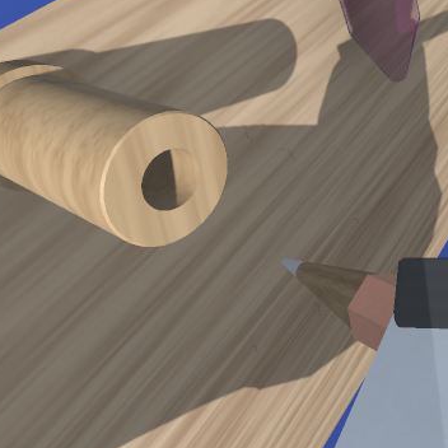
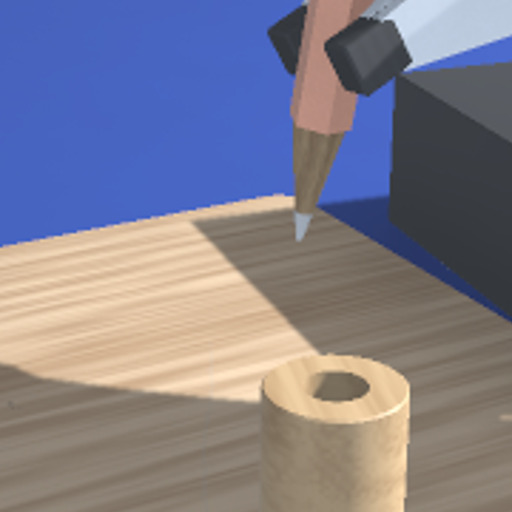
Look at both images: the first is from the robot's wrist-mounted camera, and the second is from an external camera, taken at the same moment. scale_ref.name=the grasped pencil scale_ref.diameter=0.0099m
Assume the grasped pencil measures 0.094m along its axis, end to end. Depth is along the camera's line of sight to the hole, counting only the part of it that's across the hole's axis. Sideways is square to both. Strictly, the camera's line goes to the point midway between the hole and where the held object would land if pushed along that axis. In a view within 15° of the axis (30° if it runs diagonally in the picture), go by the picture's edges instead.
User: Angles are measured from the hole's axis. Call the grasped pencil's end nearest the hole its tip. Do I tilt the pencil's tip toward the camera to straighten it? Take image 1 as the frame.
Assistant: Yes.
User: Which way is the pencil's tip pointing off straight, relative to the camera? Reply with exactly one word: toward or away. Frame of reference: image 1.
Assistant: away
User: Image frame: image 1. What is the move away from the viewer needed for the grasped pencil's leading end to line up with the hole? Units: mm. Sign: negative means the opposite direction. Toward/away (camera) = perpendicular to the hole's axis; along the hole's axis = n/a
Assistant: -10.9
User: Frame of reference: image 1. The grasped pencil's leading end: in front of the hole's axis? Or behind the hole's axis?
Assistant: behind
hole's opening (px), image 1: (172, 179)
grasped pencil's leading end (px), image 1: (284, 261)
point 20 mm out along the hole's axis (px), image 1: (253, 211)
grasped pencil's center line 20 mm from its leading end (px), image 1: (372, 304)
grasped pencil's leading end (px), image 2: (298, 239)
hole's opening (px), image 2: (335, 386)
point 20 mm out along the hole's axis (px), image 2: (339, 268)
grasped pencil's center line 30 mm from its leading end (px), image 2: (331, 59)
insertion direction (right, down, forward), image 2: [-0.02, 0.90, 0.43]
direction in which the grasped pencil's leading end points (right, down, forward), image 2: [-0.16, 0.86, 0.49]
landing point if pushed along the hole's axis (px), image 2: (296, 356)
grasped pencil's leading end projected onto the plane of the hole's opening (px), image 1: (203, 225)
